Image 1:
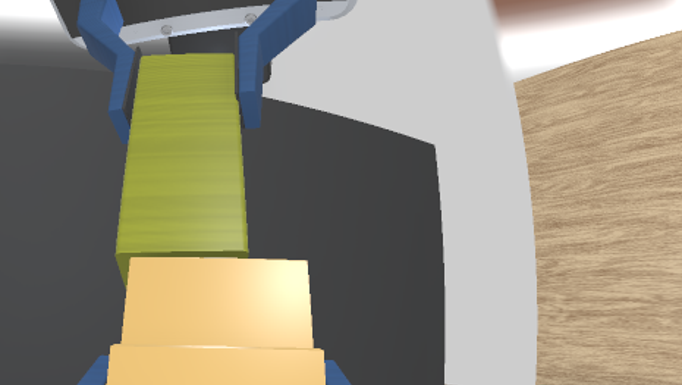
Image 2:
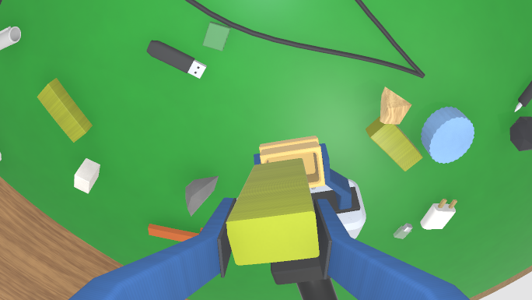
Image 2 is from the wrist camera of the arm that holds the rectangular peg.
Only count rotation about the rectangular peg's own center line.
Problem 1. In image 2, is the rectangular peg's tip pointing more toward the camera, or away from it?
Away
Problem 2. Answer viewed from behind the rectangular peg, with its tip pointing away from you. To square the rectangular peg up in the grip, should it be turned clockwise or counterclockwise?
Clockwise
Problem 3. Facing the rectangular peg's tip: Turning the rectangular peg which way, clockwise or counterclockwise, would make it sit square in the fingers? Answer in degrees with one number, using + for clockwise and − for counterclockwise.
-10
